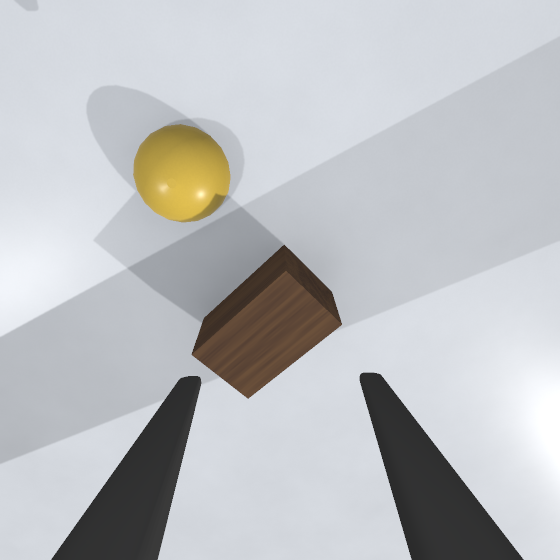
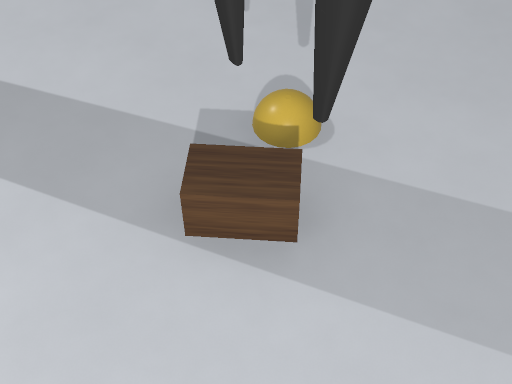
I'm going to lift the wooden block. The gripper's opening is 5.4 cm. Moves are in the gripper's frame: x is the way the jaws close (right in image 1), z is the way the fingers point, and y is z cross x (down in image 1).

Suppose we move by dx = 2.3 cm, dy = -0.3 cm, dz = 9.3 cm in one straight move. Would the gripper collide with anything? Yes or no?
Yes

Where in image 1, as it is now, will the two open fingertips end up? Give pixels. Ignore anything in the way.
(271, 266) and (367, 264)

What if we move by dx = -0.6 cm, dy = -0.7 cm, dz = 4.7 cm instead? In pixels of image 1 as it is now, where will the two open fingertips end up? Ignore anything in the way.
(205, 300) and (326, 298)

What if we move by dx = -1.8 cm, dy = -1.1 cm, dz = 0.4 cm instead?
(147, 348) and (306, 344)

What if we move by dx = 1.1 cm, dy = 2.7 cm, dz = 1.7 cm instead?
(242, 406) and (374, 404)

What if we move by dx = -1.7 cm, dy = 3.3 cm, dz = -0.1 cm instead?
(164, 455) and (308, 452)

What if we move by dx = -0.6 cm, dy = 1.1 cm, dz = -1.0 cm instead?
(179, 427) and (344, 424)

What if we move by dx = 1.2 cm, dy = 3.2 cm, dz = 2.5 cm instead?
(246, 400) and (370, 398)
